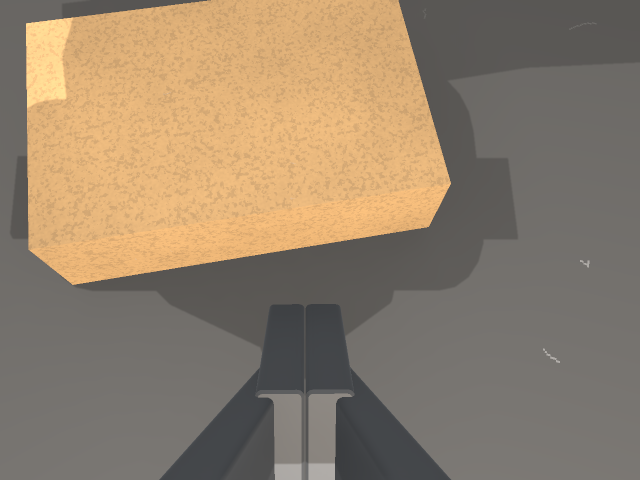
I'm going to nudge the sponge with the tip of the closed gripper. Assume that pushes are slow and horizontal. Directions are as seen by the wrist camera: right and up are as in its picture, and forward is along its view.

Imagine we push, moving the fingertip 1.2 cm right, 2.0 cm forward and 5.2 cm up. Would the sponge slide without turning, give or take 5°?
No.
